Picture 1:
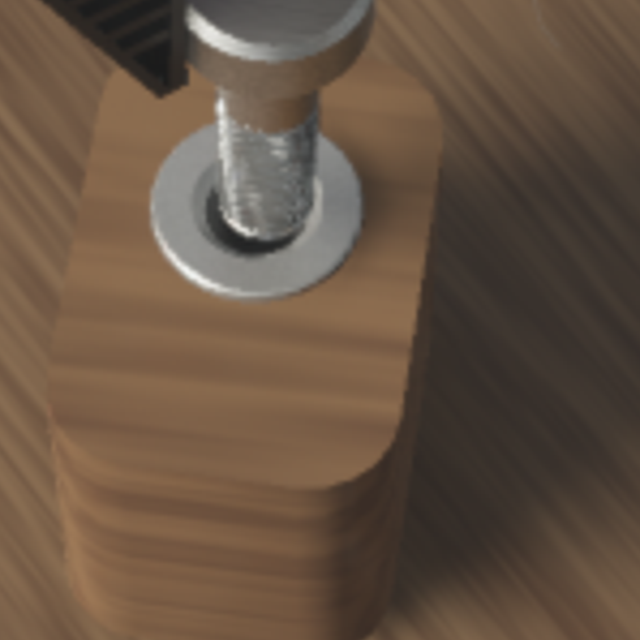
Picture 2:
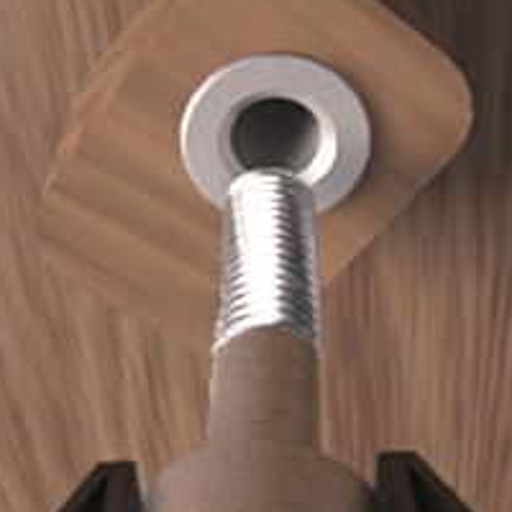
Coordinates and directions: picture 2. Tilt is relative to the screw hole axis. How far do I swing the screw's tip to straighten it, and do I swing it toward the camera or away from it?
7°, away from the camera

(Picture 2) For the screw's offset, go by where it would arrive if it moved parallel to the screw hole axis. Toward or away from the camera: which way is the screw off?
Away from the camera

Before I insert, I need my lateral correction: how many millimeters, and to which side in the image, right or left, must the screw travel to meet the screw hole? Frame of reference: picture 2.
1.7 mm, right

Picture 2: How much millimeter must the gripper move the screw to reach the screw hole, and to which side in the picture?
1.7 mm to the right

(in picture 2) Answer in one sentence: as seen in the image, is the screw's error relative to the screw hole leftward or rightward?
Its error is leftward.

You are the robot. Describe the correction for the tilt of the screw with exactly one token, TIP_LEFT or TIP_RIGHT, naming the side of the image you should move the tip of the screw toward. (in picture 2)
TIP_LEFT

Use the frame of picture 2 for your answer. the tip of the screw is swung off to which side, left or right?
right

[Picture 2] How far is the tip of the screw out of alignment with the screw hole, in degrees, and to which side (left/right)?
4 degrees, right
